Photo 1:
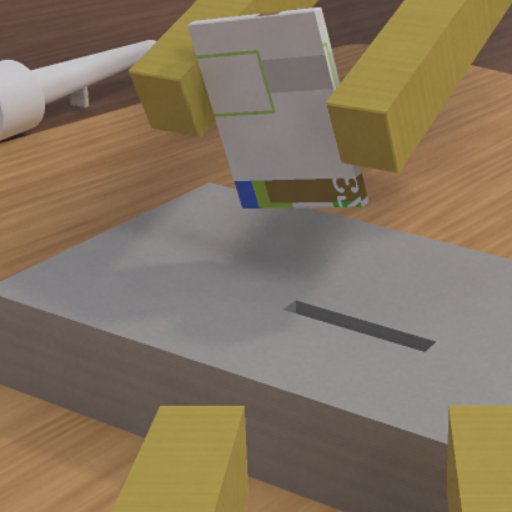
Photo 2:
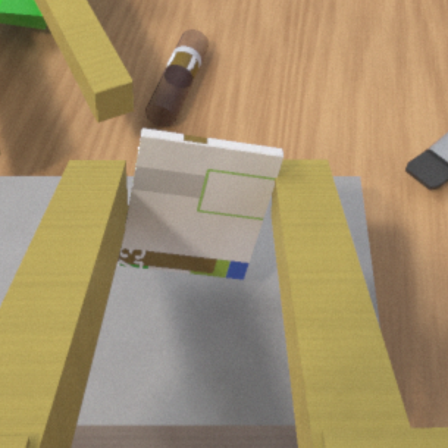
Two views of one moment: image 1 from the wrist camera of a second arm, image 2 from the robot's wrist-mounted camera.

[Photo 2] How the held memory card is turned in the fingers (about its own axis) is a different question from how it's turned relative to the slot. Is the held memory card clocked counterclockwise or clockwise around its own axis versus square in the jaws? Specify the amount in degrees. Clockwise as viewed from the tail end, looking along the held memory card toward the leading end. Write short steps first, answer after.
Across its leading end, its midline runs from x=118, y=262 to x=243, y=276
Square in the fingers, that would run from x=119, y=261 to x=243, y=277
So it's rolled about 1° counterclockwise
So: Counterclockwise, 1°
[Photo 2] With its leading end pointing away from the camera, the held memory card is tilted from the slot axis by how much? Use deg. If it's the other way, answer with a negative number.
-3
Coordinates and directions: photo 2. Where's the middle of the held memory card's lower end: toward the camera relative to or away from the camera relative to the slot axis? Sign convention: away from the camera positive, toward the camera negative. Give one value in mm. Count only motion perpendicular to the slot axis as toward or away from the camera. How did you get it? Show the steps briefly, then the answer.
Photo 2: leading end at x=182, y=269, slot at x=106, y=254
Photo 1: leading end at x=304, y=205, slot at x=358, y=325
Let g be the gap along the axis, d the offset away from photo 2's camera, and s the offset to the right in photo 2
s ≈ 14.2 mm
In photo 2 it looks -6.5 mm out along the axis: 0.61 g + 0.79 d - 0.06 s = -6.5
In photo 1 it looks 19.8 mm out along the axis: 0.88 g - 0.45 d + 0.12 s = 19.8
Solving: g = 12.1 mm, d = -16.5 mm
So: -16.5
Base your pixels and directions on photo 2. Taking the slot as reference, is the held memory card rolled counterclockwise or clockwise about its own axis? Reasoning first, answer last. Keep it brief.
Across its leading end, its midline runs from x=118, y=262 to x=243, y=276
Matched to the slot, that would run from x=119, y=260 to x=243, y=278
So it's rolled about 2° counterclockwise
So: Counterclockwise
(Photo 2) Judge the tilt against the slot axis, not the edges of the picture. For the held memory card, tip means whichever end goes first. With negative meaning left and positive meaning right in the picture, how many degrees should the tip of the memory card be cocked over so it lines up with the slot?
14°
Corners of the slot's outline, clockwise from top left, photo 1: x=282, y=309, x=295, y=300, x=436, y=341, x=425, y=352
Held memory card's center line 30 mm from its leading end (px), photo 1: x=255, y=28
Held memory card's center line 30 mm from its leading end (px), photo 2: x=211, y=151
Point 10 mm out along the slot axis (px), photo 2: x=99, y=224
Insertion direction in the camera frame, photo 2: [0.00, 0.74, 0.67]
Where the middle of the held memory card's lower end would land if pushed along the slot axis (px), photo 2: x=186, y=304
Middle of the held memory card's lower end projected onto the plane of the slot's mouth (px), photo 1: x=303, y=270
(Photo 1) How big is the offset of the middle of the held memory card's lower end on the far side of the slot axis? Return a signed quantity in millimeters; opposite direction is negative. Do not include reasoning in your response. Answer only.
19.9
